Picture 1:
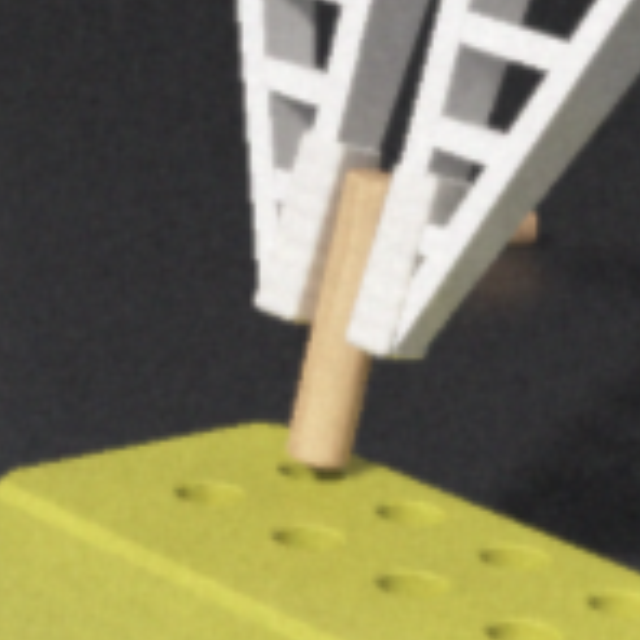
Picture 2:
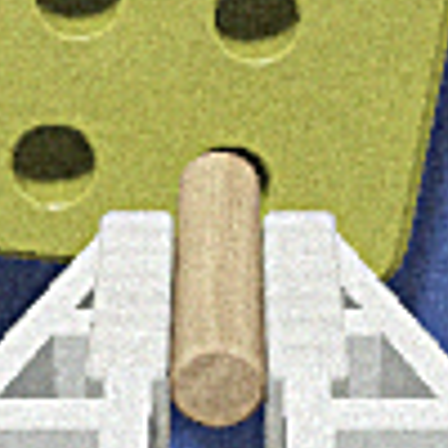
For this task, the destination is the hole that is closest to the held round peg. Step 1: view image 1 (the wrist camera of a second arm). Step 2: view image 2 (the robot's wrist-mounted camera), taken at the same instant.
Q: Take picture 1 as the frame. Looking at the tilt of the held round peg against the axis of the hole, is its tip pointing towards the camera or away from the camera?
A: towards
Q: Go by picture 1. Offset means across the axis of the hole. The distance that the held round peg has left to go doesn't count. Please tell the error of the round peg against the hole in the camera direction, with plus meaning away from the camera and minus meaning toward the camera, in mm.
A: -1.2 mm
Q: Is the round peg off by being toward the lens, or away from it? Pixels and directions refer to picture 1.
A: Toward the lens, 1.2 mm.
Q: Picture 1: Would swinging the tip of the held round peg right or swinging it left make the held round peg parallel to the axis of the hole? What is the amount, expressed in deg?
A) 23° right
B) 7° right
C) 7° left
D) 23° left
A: B
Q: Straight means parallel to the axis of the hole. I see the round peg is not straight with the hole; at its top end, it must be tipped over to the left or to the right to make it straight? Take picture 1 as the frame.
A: It must be tipped to the left.
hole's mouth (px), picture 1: (312, 470)
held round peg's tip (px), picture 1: (316, 459)
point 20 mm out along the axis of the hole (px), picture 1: (329, 294)
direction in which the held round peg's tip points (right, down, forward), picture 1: [-0.23, 0.92, 0.32]
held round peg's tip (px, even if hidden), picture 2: (218, 186)
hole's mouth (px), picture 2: (228, 188)
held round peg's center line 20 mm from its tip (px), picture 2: (218, 303)
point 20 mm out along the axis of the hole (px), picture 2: (247, 279)
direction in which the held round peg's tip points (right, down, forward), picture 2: [0.00, -0.39, 0.92]
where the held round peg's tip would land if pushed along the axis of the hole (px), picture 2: (217, 179)
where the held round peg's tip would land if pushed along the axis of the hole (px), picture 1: (315, 474)
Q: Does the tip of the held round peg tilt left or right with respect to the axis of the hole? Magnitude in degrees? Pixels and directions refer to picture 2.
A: 5° right
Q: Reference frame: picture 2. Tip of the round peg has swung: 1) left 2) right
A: 2
